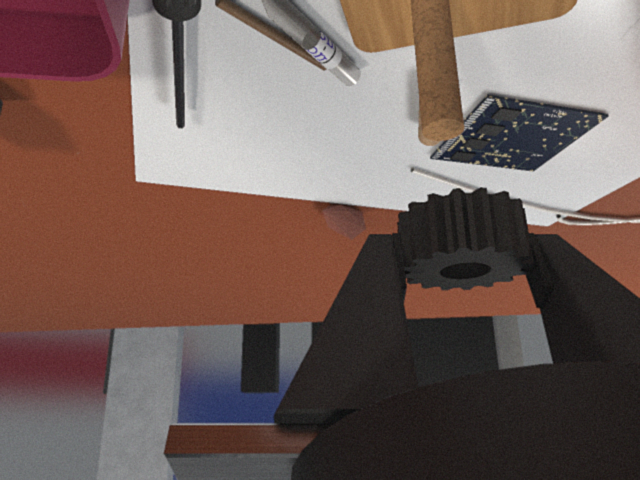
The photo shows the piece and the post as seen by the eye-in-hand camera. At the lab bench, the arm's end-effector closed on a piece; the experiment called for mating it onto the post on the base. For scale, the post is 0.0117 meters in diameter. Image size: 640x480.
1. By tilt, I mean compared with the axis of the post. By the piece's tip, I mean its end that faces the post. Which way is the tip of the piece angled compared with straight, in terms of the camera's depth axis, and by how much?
Away from the camera, 3.0°
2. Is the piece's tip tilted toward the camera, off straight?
No.
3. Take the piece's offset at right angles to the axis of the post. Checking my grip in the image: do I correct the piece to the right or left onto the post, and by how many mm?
Left, 2 mm
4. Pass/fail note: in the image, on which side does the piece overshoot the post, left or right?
Right
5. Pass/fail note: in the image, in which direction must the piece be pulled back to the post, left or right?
Left
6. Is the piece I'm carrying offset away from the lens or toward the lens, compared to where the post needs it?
It's offset toward the lens.
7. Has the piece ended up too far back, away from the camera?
No
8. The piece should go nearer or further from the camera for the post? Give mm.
Further, 2 mm.
